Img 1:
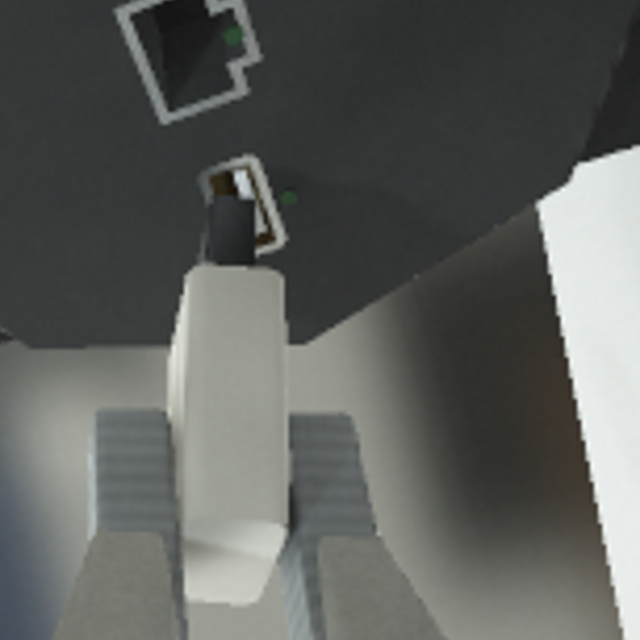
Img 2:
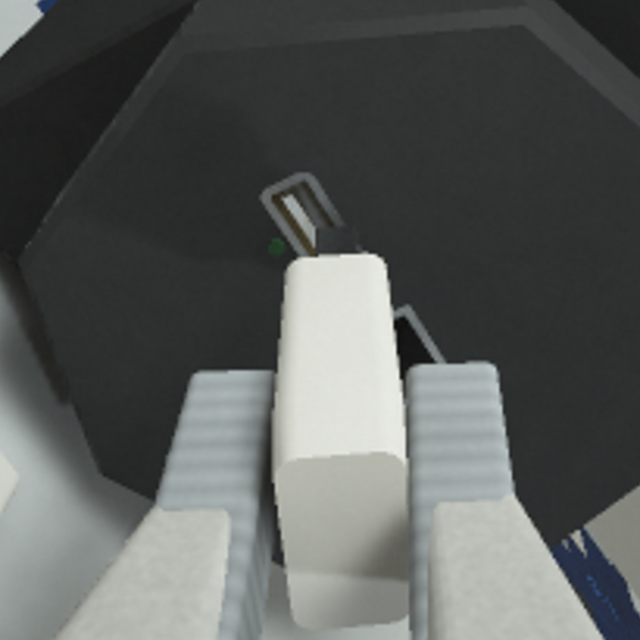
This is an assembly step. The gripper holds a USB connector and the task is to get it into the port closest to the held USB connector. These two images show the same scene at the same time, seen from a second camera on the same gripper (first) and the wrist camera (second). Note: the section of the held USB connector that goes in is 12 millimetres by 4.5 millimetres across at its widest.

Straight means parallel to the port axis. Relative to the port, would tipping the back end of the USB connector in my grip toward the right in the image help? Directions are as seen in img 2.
No
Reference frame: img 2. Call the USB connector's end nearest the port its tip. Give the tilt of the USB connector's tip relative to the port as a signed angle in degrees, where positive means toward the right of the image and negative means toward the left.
-3°
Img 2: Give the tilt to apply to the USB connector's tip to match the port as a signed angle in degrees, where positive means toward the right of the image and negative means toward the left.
+3°
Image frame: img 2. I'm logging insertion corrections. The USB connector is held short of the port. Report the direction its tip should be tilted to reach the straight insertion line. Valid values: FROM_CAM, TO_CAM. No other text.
TO_CAM
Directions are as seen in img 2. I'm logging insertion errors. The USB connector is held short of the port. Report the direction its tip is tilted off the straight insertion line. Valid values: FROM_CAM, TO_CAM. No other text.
FROM_CAM
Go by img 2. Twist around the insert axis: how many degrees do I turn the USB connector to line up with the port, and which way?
25°, counterclockwise
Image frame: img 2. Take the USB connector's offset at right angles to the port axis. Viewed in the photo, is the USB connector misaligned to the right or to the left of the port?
Right
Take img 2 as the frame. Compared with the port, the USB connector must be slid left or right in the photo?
Left
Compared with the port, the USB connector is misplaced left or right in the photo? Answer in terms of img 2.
Right
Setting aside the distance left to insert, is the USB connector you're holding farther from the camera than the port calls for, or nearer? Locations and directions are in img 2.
Farther
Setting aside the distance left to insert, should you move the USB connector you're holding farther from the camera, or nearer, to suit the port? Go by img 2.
Nearer
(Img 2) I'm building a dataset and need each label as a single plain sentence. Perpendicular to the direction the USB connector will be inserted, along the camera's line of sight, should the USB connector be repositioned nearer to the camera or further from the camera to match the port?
It should be repositioned nearer to the camera.
